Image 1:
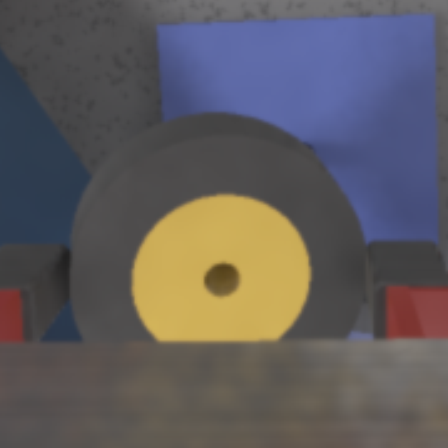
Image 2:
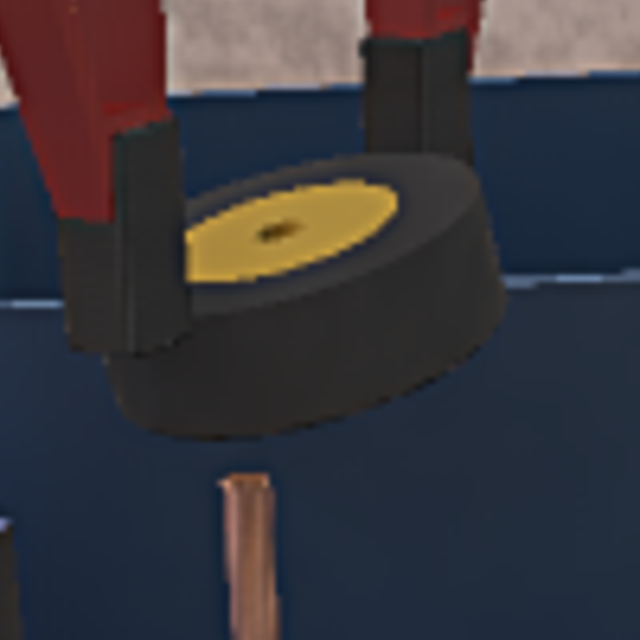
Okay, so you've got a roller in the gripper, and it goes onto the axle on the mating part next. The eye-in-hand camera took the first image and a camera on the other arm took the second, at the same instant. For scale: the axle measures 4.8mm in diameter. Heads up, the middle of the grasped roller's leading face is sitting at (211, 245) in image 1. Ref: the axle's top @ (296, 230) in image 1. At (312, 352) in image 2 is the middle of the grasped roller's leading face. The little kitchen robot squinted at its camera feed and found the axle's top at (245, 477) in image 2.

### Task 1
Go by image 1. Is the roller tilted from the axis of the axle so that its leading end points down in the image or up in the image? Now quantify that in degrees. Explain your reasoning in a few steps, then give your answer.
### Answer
Leading end at (211, 245)
10 mm back along its center line: (219, 270)
If it were straight, that would be at (205, 263)
The difference has a component of 7.8 px down in the image
At about 6.88 px/mm, that's 7.8 / 6.88 = 1.1 mm
Its rear end leans asin(1.1 / 10) = 6° that way, so its leading end points up in the image
=> Up, 6°
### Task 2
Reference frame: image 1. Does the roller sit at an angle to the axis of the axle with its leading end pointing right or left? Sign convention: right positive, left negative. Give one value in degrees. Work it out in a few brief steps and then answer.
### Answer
Leading end at (211, 245)
10 mm back along its center line: (219, 270)
If it were straight, that would be at (205, 263)
The difference has a component of 13.9 px right
At about 7.1 px/mm, that's 13.9 / 7.1 = 2.0 mm
Its rear end leans asin(2.0 / 10) = 12° that way, so its leading end points left
=> -12
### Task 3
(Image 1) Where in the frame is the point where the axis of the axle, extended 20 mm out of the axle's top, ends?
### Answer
(294, 265)
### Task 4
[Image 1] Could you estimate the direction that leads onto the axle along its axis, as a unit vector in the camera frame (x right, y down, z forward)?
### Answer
[0.01, -0.18, 0.98]
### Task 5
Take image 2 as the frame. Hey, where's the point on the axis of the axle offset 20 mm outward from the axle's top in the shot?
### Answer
(233, 283)
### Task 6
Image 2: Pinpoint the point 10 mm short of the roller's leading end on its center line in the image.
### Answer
(287, 262)
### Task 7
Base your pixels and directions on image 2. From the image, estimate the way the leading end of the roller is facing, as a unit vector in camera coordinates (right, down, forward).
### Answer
[0.26, 0.87, 0.43]
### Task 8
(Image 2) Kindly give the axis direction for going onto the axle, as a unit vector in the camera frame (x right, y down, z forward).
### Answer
[0.05, 0.93, 0.35]
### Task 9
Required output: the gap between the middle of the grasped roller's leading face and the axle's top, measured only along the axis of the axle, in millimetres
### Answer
9.9 mm
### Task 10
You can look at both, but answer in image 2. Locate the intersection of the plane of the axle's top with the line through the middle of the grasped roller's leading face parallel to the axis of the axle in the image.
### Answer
(317, 444)
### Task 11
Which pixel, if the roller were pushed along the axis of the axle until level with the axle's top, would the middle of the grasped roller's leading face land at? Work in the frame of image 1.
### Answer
(217, 229)
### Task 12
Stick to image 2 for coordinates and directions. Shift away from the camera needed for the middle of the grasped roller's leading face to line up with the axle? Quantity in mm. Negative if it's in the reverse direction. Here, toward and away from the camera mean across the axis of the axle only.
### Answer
-10.0
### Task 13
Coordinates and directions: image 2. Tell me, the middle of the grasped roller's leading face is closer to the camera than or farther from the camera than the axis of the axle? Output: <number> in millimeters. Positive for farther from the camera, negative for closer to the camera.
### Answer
10.0
